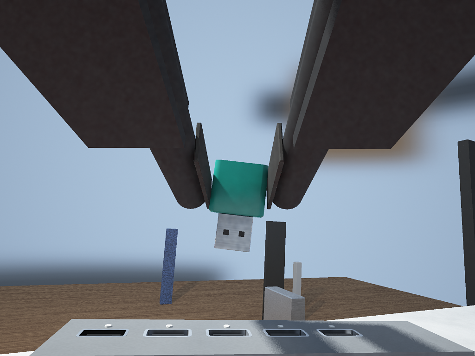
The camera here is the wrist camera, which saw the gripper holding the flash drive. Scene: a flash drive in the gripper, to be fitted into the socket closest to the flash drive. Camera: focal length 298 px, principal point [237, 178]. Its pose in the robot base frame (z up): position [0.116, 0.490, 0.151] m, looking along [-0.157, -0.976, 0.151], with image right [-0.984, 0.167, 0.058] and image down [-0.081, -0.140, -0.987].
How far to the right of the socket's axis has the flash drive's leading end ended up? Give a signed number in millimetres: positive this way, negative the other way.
-0.5

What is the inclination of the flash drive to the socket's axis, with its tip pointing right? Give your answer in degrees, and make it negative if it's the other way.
-3.4

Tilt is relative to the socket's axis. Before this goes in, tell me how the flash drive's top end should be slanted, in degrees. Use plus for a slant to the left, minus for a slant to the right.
+3.4°

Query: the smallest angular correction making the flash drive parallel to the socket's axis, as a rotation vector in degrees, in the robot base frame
[0, 3, 0]

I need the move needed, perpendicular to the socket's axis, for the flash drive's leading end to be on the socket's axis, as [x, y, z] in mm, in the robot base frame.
[-0.1, 2.9, 0.0]

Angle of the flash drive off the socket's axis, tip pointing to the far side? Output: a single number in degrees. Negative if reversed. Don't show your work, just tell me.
-0.1

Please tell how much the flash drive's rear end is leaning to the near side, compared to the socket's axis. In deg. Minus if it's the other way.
-0.1

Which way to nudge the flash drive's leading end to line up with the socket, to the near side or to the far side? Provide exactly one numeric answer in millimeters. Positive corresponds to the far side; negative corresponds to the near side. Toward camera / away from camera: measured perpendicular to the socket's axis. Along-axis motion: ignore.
-2.9

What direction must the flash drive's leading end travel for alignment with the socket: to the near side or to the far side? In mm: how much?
near side, 2.9 mm

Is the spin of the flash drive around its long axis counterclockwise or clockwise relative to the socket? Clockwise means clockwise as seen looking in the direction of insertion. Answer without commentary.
clockwise

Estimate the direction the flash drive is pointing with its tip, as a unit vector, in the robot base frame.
[0.06, -0.01, -1.00]

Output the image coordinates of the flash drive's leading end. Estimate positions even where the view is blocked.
[231, 249]

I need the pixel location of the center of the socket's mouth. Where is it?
[228, 332]

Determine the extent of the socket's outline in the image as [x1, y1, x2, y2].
[208, 329, 249, 335]

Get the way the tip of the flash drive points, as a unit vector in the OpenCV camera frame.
[-0.12, 0.98, -0.15]

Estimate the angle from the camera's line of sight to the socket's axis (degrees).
71.2°

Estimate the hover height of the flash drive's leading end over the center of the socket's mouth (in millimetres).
25.7 mm

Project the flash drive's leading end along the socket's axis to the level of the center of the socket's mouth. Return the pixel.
[227, 329]

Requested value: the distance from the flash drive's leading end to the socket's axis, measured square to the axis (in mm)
2.9 mm
